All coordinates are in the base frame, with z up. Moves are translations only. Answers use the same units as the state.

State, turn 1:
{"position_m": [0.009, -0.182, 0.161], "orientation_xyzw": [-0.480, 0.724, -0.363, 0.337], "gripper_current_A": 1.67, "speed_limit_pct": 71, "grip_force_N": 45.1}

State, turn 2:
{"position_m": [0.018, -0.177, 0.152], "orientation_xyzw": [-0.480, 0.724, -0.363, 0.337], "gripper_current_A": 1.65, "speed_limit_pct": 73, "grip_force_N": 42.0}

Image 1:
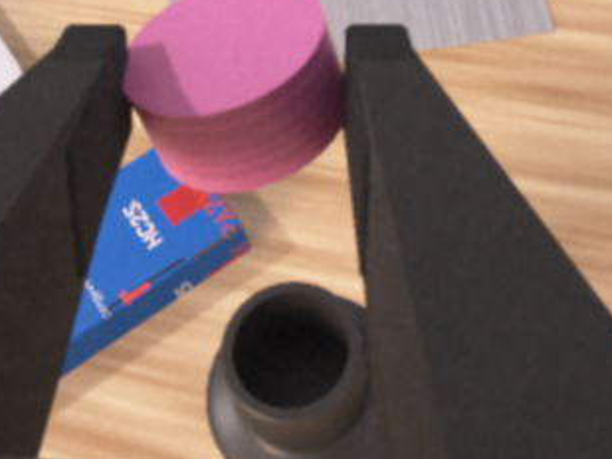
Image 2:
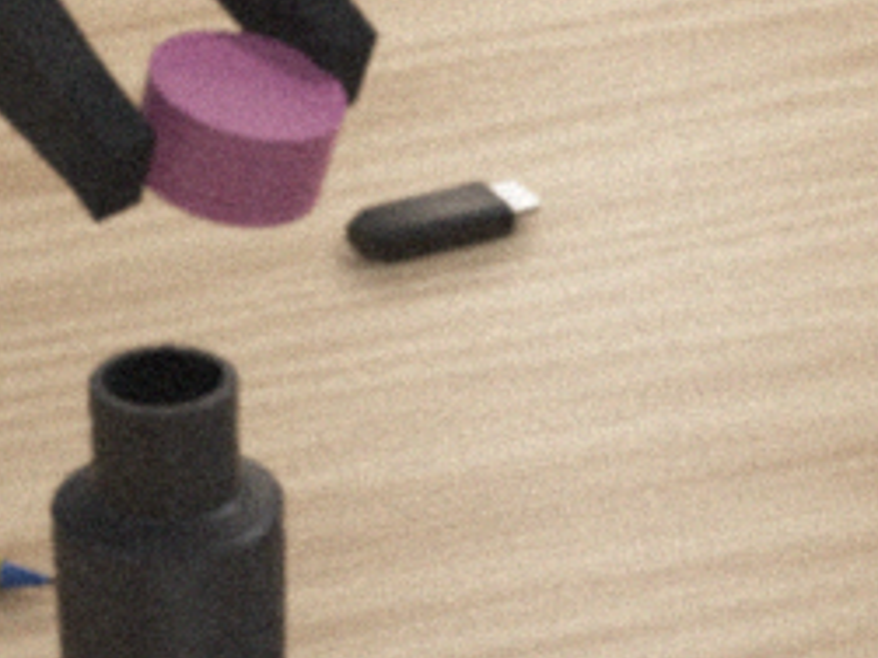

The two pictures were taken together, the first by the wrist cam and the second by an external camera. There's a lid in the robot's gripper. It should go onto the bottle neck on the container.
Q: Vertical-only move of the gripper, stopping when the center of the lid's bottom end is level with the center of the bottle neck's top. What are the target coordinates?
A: [0.018, -0.177, 0.112]
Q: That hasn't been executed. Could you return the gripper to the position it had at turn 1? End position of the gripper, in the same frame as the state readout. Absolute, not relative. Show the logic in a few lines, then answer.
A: Now at [0.018, -0.177, 0.152]
Move by [-0.009, -0.005, 0.009]
x: 0.018 - 0.009 = 0.009
y: -0.177 - 0.005 = -0.182
z: 0.152 + 0.009 = 0.161
Final answer: [0.009, -0.182, 0.161]
